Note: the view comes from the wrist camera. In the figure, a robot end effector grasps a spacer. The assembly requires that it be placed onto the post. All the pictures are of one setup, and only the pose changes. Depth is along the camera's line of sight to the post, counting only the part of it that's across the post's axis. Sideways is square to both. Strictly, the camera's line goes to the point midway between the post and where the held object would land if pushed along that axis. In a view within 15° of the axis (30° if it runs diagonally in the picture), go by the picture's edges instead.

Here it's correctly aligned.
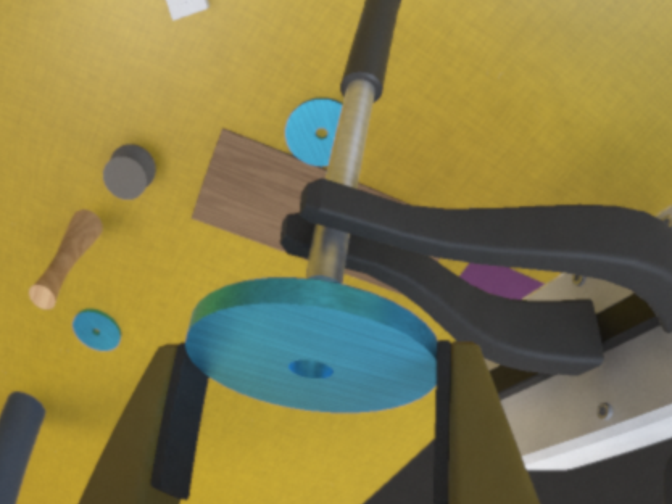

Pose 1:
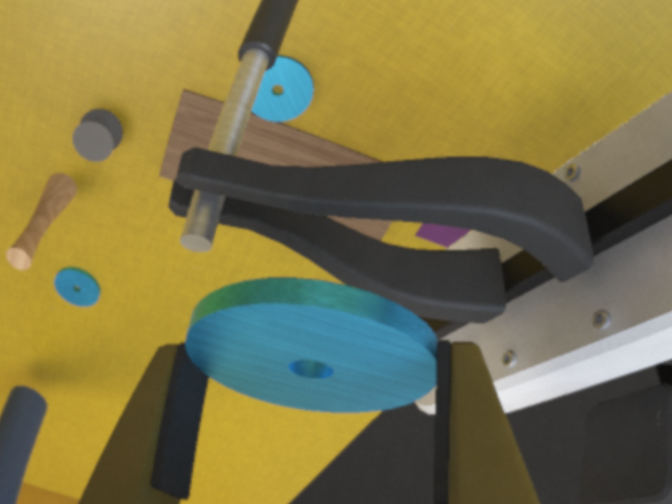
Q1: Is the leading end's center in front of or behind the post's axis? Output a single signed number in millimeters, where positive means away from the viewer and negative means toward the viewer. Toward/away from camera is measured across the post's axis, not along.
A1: -12.5
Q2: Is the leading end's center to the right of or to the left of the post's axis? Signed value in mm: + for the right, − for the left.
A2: +23.1
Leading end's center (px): [314, 345]
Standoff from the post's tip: 20.2 mm

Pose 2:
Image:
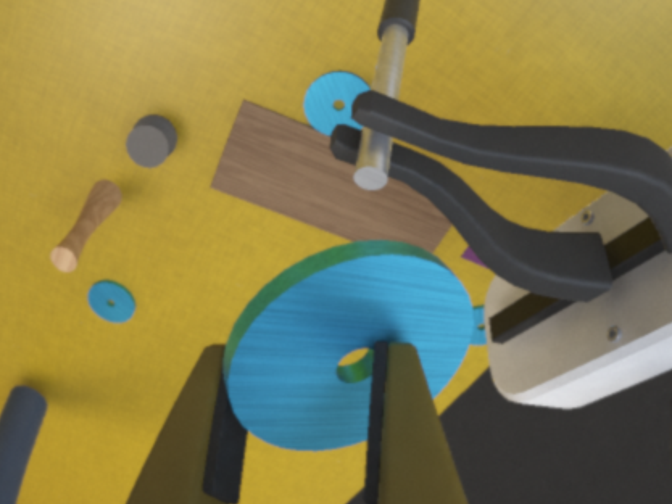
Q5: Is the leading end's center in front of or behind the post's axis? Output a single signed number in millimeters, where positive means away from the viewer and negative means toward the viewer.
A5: 0.0
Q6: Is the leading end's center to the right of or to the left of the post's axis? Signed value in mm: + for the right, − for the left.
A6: +0.1
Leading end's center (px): [348, 348]
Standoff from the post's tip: 35.1 mm

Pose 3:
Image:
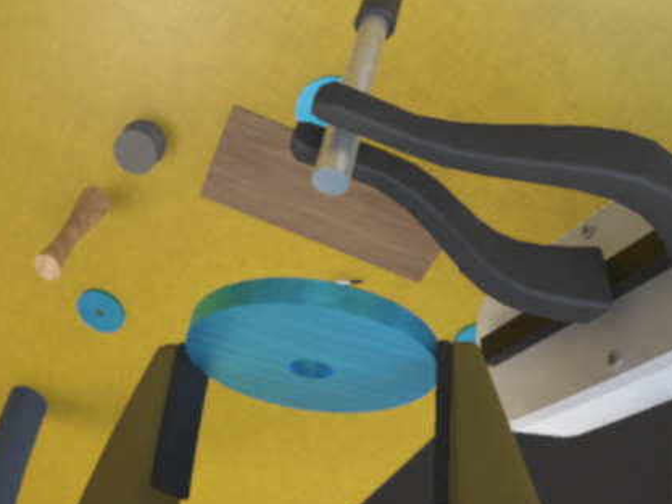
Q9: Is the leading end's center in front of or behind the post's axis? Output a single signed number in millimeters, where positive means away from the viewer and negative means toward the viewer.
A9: +10.3
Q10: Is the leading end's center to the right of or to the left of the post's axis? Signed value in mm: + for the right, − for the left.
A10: +2.7
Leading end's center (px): [314, 345]
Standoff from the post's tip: 24.5 mm

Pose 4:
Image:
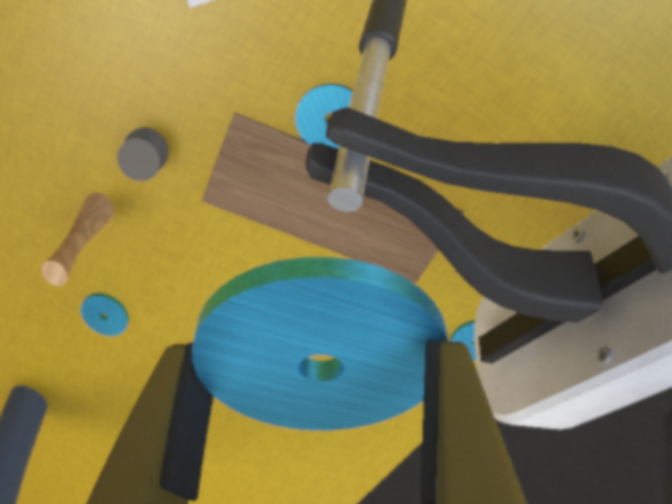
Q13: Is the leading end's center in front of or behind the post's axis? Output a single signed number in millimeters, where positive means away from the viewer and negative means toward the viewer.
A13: +1.5
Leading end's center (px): [321, 347]
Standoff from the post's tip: 29.0 mm

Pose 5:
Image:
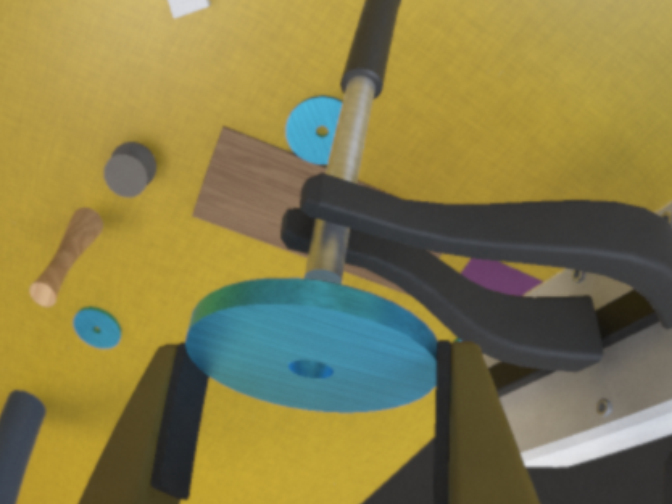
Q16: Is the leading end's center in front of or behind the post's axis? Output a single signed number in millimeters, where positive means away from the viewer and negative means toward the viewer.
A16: +0.1
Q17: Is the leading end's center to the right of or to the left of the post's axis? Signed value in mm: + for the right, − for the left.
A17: +0.2
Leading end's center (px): [314, 345]
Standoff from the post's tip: 12.0 mm

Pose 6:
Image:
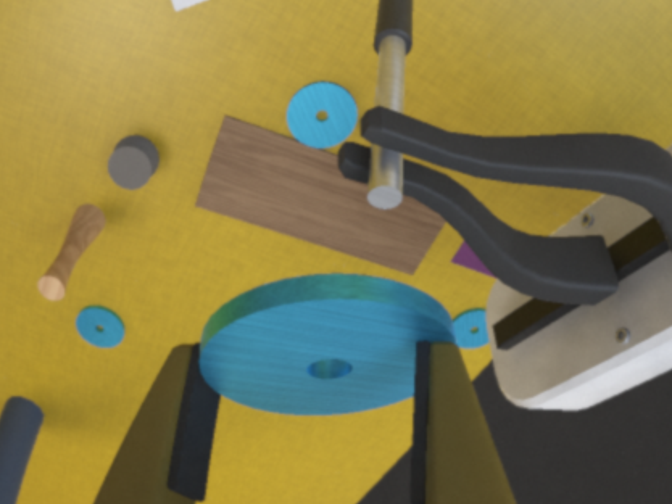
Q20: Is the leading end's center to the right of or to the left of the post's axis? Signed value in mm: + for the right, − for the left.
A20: -8.3
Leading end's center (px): [327, 345]
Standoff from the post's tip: 30.0 mm

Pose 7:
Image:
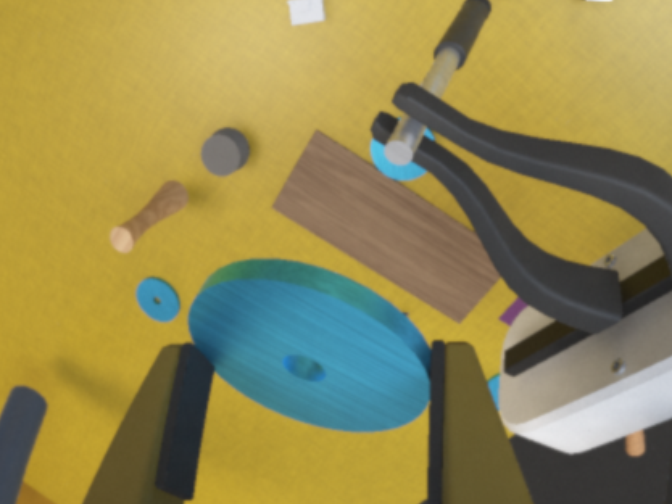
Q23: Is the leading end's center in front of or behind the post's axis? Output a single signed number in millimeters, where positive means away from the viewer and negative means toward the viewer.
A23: +1.5
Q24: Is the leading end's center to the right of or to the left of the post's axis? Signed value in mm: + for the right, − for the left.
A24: +0.7
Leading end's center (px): [312, 347]
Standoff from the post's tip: 50.5 mm
